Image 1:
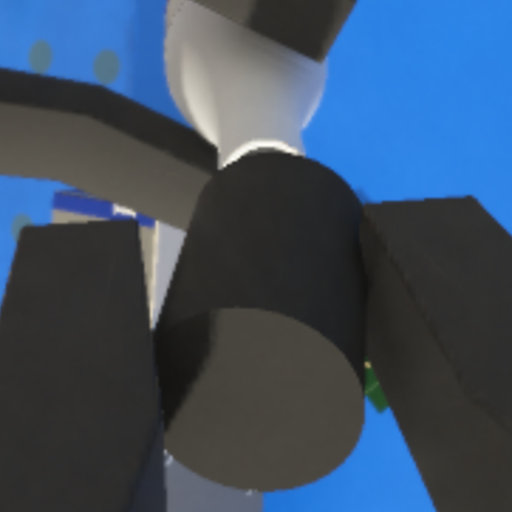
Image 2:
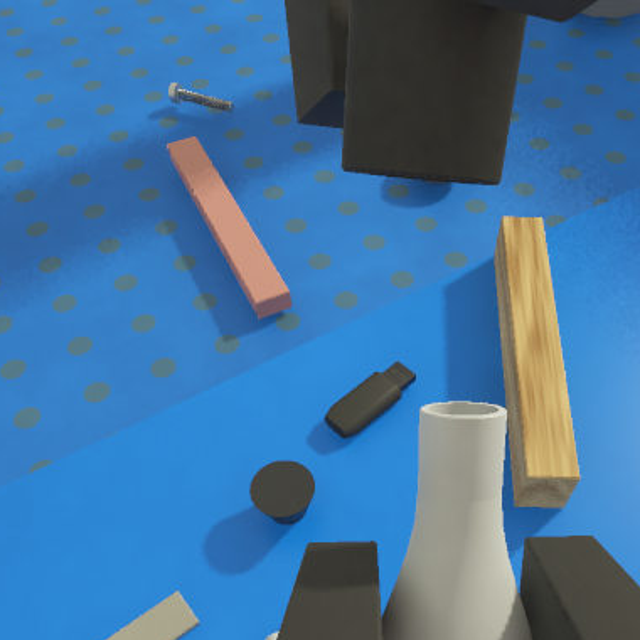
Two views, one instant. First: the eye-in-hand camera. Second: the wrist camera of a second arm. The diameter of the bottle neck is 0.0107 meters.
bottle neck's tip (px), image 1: [265, 179]
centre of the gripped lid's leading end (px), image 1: [279, 228]
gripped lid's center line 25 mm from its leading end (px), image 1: [249, 399]
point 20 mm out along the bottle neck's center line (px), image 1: [280, 267]
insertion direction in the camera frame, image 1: [0.03, -0.39, 0.92]
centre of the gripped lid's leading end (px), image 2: [420, 178]
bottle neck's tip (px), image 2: [462, 408]
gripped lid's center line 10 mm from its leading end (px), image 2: [432, 60]
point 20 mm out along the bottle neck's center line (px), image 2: [469, 230]
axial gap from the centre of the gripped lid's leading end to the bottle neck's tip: 24.7 mm
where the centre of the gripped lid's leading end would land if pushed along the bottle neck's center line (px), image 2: [416, 415]
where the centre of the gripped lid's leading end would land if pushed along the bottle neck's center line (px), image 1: [260, 125]

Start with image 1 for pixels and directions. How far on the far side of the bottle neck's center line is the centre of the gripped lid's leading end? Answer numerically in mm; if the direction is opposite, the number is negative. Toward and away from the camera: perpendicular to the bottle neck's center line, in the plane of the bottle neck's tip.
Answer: -7.1

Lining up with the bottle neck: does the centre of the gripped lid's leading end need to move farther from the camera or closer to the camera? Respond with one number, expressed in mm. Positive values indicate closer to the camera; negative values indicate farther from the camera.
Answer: -7.1

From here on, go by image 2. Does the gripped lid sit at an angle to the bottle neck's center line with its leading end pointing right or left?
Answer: left
